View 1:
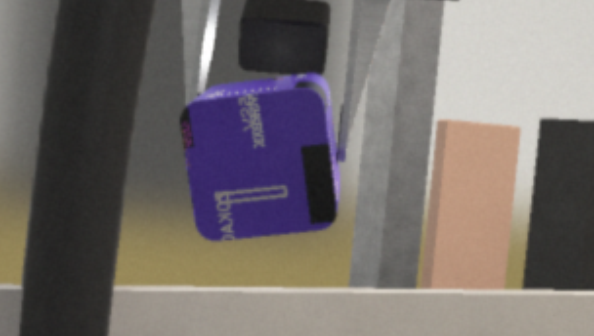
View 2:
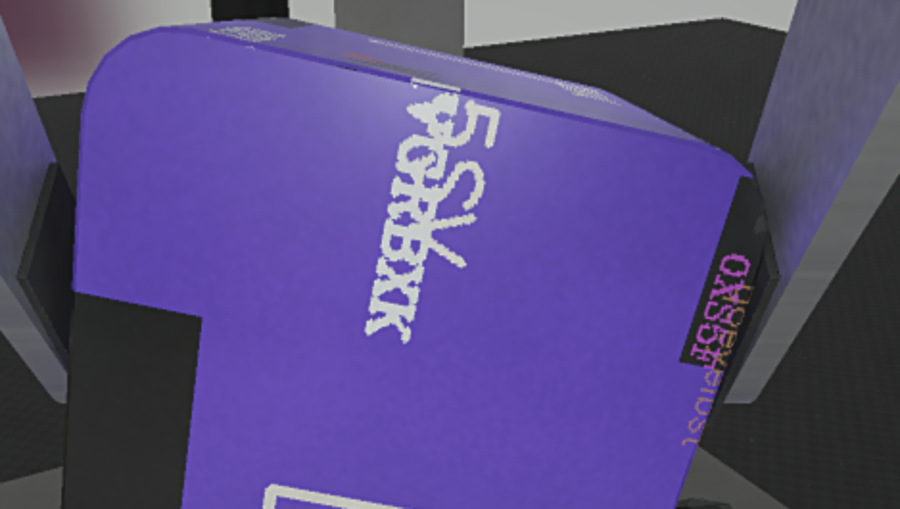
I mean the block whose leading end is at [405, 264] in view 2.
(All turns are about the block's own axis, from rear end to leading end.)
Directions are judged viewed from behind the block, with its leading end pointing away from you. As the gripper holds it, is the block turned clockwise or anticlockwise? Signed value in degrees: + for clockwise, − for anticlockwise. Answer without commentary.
12

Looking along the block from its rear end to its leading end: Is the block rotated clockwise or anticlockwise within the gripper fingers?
clockwise

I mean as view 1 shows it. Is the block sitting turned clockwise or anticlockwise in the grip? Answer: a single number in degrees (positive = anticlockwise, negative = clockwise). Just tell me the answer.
12

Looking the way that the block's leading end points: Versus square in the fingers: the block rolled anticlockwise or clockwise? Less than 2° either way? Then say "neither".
clockwise
